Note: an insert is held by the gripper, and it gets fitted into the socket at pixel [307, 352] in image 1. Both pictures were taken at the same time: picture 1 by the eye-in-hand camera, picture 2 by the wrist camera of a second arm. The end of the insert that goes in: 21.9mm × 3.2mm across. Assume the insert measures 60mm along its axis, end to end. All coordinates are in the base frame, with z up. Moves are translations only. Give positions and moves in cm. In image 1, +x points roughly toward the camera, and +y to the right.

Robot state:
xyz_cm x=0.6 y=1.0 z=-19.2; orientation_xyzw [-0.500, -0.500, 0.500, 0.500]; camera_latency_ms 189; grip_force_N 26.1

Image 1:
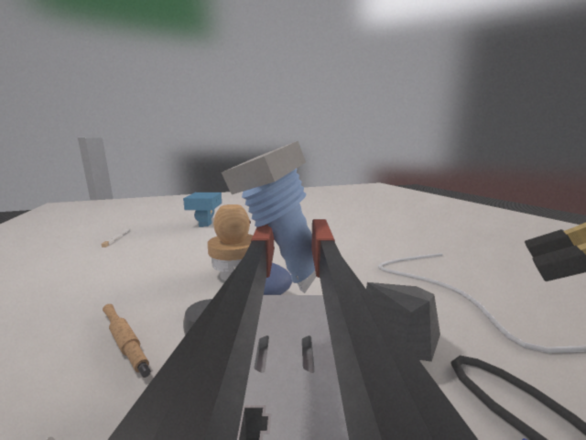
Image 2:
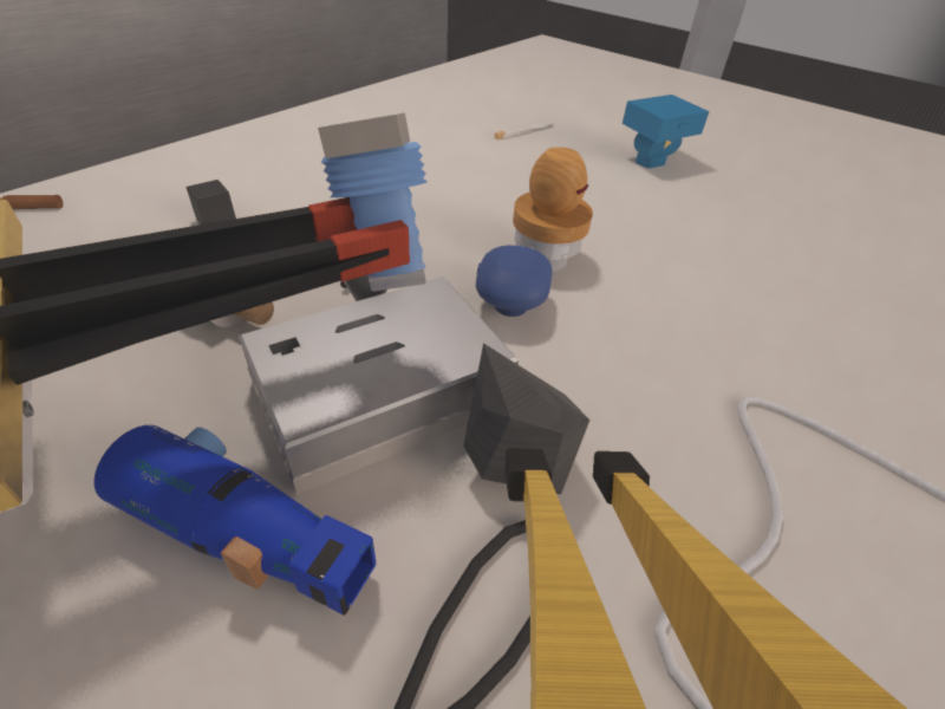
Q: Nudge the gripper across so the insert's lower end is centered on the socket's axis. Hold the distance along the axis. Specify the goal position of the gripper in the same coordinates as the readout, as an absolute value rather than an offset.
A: x=1.6 y=0.8 z=-19.2
